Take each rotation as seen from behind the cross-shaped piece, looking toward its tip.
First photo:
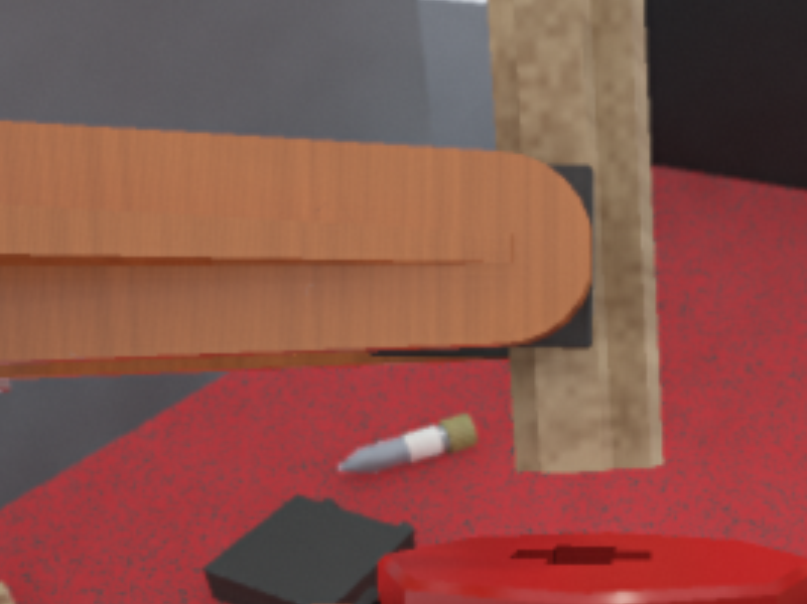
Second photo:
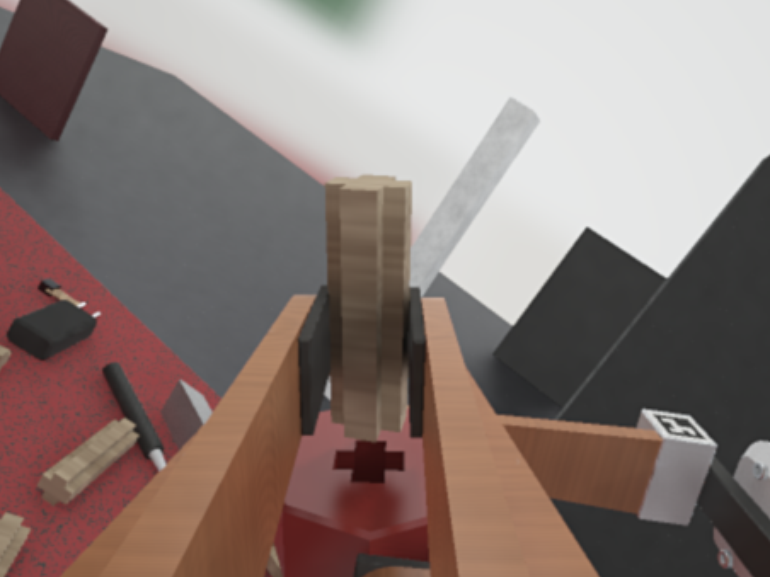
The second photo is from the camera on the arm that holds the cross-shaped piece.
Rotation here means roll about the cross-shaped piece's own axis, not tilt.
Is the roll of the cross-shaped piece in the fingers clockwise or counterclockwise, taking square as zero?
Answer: Clockwise
